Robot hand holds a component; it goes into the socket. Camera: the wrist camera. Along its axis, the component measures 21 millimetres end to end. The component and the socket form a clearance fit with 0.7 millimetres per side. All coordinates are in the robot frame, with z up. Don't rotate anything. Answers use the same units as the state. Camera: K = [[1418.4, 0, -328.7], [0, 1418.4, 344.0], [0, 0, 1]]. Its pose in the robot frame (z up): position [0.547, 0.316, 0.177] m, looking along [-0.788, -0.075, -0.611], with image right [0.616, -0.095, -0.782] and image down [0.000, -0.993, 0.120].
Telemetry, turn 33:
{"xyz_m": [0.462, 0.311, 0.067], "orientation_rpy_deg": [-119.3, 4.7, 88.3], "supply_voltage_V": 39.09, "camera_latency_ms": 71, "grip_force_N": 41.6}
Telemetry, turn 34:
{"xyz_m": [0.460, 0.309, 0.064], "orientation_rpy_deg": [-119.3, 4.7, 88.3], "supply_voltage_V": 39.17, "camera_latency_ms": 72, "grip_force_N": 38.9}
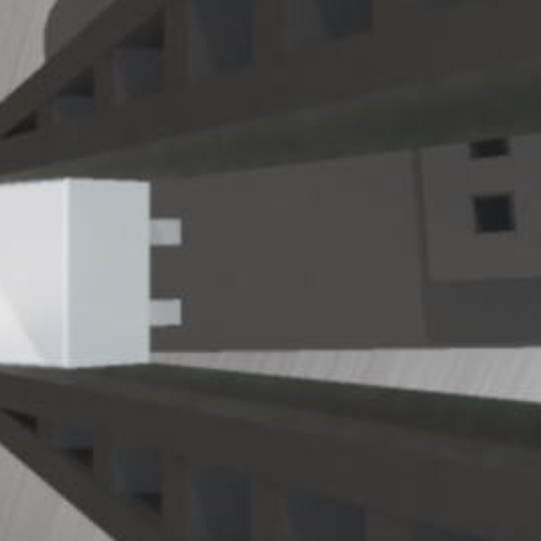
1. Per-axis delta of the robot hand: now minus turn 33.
[-0.002, -0.002, -0.003]
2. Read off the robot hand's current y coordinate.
0.309 m
